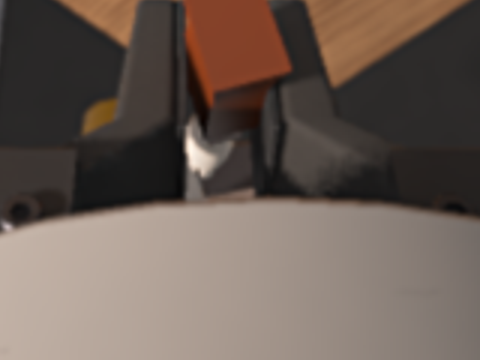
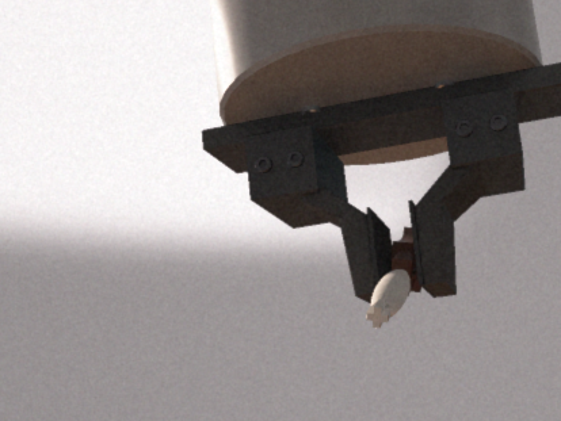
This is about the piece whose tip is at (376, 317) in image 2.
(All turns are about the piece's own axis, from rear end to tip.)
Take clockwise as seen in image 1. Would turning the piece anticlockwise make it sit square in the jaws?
No
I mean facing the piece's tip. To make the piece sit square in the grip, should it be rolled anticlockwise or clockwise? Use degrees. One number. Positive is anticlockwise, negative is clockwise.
16
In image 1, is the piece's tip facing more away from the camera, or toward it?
Away
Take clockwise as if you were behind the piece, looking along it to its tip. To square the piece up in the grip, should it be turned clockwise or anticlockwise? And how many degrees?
16° clockwise
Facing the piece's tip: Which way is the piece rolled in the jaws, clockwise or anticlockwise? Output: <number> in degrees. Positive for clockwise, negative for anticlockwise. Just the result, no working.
16
